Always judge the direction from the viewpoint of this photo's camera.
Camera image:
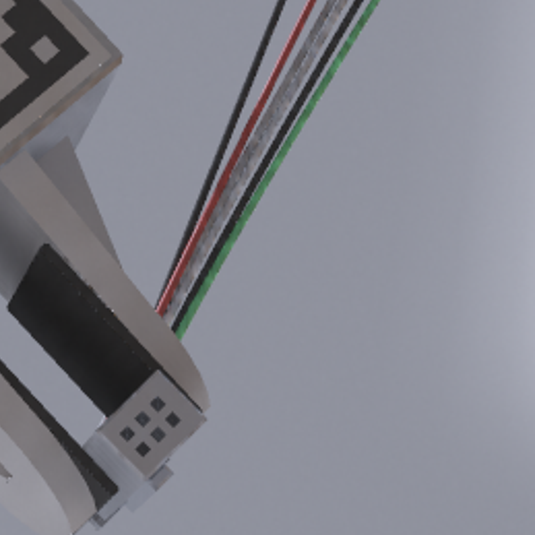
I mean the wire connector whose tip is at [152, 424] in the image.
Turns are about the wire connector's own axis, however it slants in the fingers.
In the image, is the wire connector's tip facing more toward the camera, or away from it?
toward
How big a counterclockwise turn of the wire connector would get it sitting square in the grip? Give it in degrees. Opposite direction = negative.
-2
